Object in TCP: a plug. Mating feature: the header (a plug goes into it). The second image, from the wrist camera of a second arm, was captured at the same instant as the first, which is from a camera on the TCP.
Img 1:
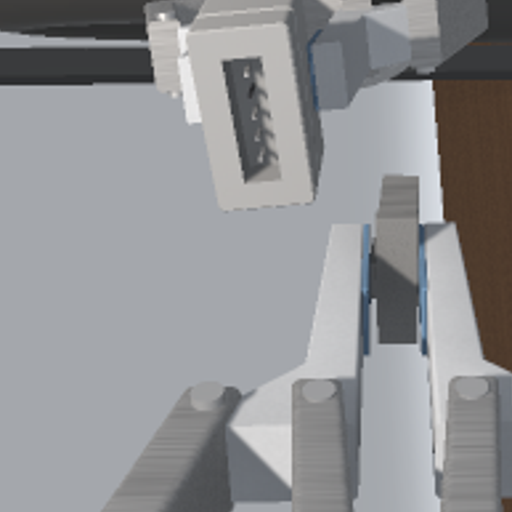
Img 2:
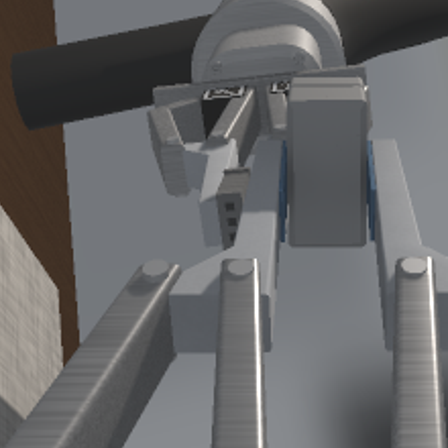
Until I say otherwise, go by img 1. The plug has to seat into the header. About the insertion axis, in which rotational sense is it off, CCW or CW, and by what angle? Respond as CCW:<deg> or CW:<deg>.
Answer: CW:6
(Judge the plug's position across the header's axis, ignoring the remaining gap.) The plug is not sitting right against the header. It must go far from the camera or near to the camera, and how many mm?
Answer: Near to the camera, by 17.6 mm.
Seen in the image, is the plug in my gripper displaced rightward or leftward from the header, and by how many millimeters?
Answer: Rightward, 30.2 mm
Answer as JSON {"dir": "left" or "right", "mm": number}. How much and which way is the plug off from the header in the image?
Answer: {"dir": "right", "mm": 30.2}
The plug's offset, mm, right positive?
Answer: 30.2 mm
